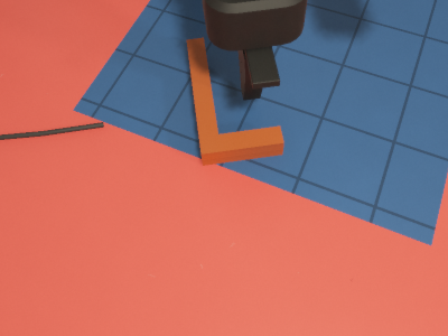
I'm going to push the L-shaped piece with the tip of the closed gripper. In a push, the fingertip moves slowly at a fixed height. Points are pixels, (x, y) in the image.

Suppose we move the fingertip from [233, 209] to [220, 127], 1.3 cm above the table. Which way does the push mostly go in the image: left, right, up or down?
up

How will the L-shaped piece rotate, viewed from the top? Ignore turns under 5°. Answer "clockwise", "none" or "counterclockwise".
none
